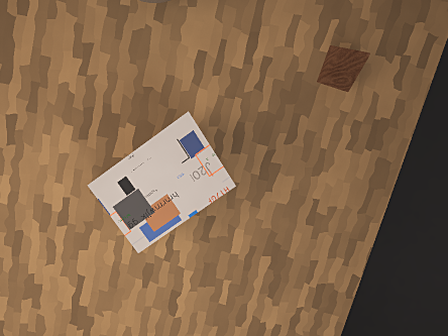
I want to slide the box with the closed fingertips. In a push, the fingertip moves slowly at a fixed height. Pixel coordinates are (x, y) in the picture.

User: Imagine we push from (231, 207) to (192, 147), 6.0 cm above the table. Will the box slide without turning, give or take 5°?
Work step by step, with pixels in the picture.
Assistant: In the picture, it goes mostly up.
The center of mass is at (159, 183).
The push's line passes right of the center of mass.
Pushing up, right of the center of mass, turns it counterclockwise.
Answer: No
